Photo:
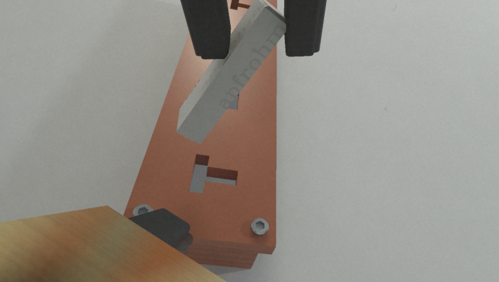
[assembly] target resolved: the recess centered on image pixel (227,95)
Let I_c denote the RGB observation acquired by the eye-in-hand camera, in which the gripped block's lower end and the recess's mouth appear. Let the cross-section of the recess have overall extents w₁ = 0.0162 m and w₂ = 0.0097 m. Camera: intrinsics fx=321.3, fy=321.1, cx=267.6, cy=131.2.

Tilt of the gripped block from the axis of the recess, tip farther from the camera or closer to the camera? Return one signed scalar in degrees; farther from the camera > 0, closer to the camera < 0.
-19
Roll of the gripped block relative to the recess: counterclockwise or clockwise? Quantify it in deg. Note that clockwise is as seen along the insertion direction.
counterclockwise, 3°
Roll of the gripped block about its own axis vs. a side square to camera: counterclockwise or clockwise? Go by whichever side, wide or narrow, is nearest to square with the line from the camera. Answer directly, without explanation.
counterclockwise
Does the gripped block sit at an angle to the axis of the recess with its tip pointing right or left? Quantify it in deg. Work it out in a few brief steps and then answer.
Tip at (188, 127)
30 mm back along its center line: (244, 49)
If it were straight, that would be at (192, 44)
The difference has a component of 52.6 px right
At about 3.88 px/mm, that's 52.6 / 3.88 = 13.6 mm
Its rear end leans asin(13.6 / 30) = 27° that way, so its tip points left
Answer: left, 27°
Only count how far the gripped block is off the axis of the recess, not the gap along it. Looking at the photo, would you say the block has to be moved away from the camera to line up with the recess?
Yes
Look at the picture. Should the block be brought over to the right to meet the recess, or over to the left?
right
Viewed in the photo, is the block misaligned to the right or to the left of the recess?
Left
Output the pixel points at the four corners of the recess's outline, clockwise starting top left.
(219, 81), (240, 85), (237, 110), (214, 106)
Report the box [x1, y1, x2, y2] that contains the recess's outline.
[214, 81, 240, 110]
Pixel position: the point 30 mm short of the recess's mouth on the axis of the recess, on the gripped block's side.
(237, 34)
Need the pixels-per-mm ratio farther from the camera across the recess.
1.5
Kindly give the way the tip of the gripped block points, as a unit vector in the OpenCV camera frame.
[-0.61, 0.72, 0.33]
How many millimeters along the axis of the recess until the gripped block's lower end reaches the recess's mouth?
17.7 mm
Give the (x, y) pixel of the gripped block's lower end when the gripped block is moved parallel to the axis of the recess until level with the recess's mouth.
(186, 160)
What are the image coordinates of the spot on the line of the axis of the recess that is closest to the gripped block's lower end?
(233, 62)
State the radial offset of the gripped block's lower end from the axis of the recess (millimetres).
39.2 mm
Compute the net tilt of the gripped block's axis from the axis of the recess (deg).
32°
